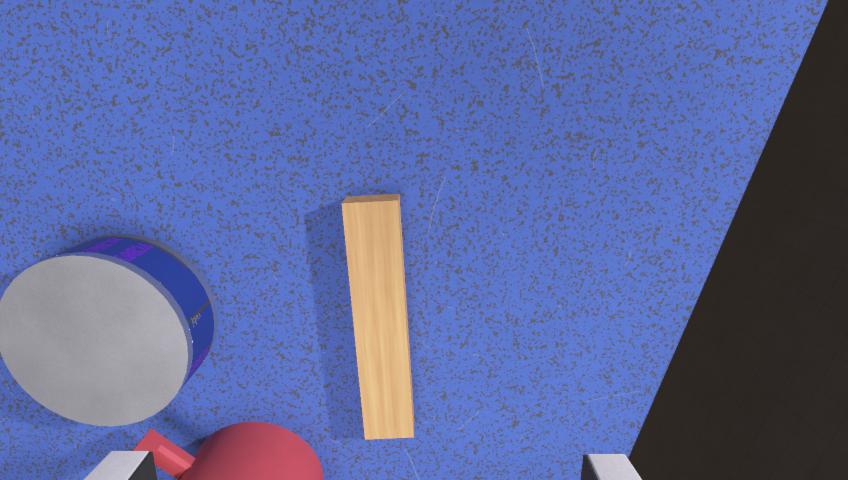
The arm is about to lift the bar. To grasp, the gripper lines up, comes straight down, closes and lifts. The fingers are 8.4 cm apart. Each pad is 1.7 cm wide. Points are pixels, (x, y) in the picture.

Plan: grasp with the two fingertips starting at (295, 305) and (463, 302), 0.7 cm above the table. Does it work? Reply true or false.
true
